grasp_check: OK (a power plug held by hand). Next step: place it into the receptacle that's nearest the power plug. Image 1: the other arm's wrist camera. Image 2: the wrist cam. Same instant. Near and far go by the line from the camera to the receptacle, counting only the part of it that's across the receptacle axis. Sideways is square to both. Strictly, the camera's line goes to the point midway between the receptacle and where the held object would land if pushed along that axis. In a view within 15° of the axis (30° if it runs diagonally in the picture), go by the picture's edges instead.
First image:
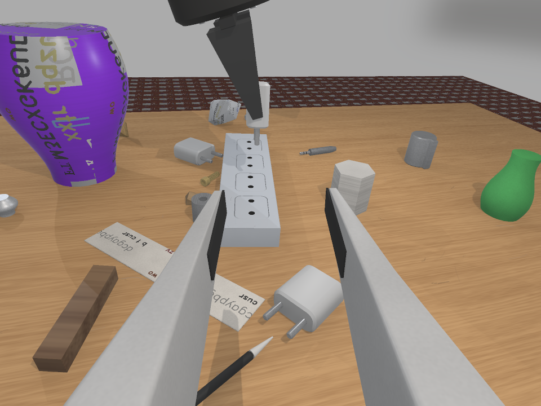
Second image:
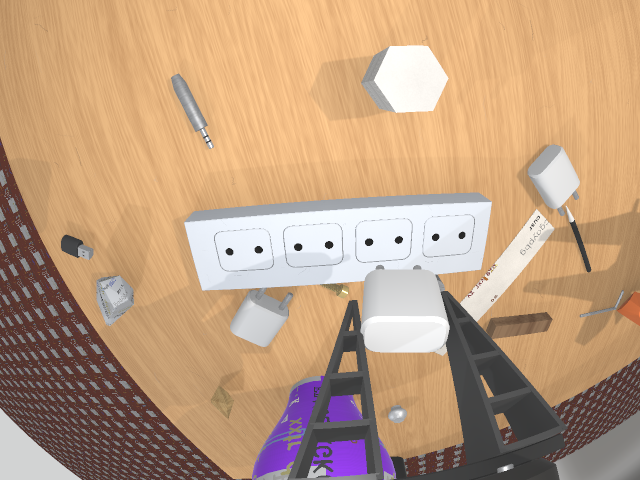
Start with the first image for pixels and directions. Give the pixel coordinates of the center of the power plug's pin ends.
(256, 142)
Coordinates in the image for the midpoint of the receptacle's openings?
(250, 181)
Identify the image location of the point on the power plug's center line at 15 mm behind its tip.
(256, 125)
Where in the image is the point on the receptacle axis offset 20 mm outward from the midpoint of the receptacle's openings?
(251, 162)
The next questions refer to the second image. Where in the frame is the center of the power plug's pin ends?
(398, 268)
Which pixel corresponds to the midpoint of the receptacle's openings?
(384, 241)
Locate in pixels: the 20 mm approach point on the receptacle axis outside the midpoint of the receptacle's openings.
(391, 256)
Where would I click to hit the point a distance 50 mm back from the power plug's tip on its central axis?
(404, 335)
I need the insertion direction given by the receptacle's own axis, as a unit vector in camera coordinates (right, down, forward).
[-0.02, -0.44, 0.90]
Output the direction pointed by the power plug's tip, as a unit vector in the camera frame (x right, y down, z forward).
[0.16, -0.44, 0.88]
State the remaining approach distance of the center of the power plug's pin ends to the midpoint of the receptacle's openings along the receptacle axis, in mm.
40.1 mm
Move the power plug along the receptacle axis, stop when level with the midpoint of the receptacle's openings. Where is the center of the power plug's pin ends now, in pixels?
(383, 234)
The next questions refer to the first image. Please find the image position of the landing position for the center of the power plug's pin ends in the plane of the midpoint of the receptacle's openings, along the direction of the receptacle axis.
(255, 181)
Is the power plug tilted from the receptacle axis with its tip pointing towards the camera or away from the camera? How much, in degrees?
Towards, 10°
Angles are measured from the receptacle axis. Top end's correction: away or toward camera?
toward
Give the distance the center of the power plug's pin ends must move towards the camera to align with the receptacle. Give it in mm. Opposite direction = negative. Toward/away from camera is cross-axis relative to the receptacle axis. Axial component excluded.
0.9
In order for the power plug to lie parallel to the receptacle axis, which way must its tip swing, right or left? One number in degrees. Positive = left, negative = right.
0
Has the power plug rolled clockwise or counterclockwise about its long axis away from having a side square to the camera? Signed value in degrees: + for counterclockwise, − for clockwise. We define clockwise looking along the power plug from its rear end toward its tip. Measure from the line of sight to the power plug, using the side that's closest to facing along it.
3
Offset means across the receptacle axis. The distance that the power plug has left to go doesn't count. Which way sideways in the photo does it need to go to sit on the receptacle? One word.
left
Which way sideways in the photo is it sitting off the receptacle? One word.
right
